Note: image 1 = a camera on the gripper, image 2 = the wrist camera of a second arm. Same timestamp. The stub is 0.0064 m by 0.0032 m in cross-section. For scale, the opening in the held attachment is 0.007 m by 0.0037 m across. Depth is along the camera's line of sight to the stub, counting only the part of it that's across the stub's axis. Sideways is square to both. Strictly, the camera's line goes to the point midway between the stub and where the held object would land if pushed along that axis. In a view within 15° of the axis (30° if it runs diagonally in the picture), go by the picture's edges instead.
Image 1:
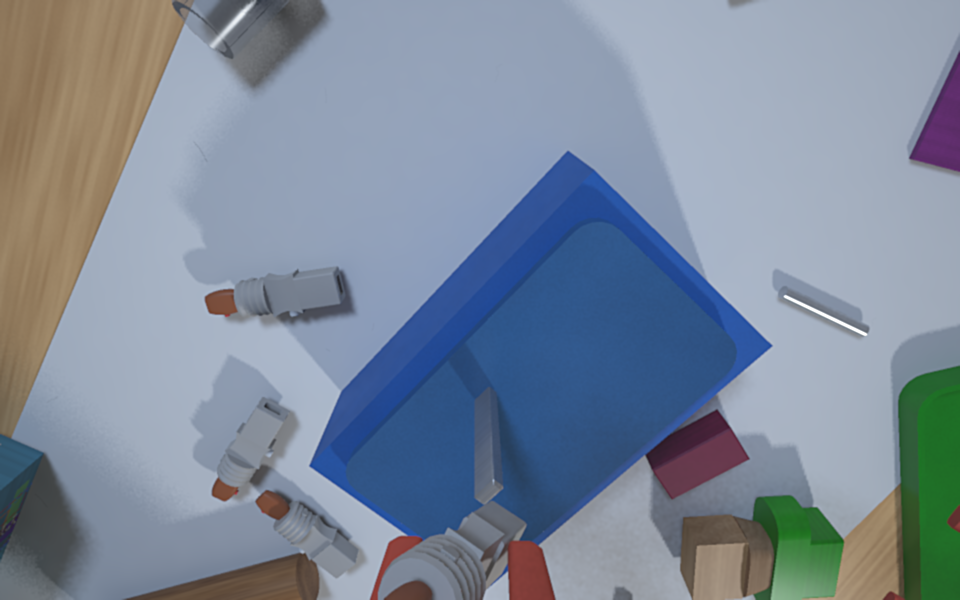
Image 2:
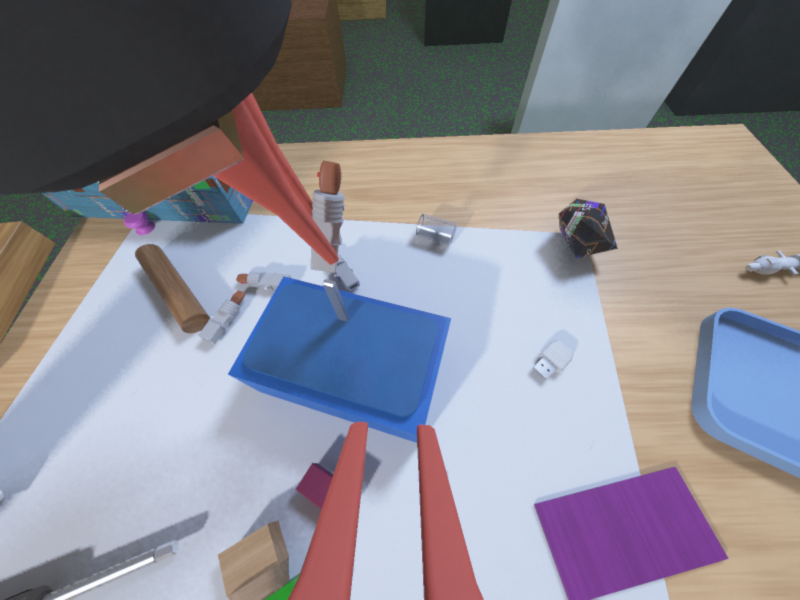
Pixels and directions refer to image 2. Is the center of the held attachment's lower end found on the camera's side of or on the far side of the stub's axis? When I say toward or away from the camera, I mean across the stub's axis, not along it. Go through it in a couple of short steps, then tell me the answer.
Image 2: leading end at (324,267), stub at (328,282)
Image 1: leading end at (496,536), stub at (488,494)
Let g be the gap along the axis, d the offset away from image 2's camera, and s the offset to the right in image 2
s ≈ 0.7 mm
In image 2 it looks 7.2 mm out along the axis: 0.58 g + 0.81 d = 7.2
In image 1 it looks 1.2 mm across the axis (right is positive): -1.0 d + 0.04 s = 1.2
Solving: g = 14.1 mm, d = -1.2 mm
=> camera's side
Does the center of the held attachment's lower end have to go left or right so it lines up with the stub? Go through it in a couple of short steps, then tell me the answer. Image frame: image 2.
Leading end at (324,267), stub at (328,282)
Gap along the axis ≈ 14.0 mm
Pushed straight on, it lands at (330,283)
Its miss has a component of 1.4 px right
Scale that way ≈ 1.96 px/mm
Offset = 1.4 / 1.96 = 0.7 mm
=> left
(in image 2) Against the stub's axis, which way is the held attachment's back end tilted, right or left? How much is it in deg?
right, 24°
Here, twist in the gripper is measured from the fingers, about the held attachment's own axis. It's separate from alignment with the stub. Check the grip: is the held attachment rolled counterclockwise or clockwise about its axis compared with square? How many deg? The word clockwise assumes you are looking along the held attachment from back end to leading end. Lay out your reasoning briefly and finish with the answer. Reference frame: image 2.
Across its leading end, its midline runs from (311,266) to (336,269)
Square in the fingers, that would run from (311,268) to (335,266)
So it's rolled about 25° clockwise
=> clockwise, 25°
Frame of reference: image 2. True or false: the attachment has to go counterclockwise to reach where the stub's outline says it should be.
False.
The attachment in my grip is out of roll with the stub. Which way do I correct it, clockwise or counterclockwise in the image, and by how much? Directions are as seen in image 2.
Clockwise, by 19°.
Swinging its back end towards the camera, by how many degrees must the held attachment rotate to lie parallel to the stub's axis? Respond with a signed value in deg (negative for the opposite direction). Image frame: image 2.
23
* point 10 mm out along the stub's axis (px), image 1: (490,525)
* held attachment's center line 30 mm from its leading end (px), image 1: (431,591)
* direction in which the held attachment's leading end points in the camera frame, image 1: [0.35, 0.09, 0.93]
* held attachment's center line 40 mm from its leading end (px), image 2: (329,181)
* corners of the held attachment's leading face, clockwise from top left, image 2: (312,262), (337,265), (335,273), (310,269)
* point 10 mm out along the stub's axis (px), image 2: (323,271)
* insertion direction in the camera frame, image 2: [0.03, 0.49, 0.87]
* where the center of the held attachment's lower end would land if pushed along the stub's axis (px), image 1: (494,491)
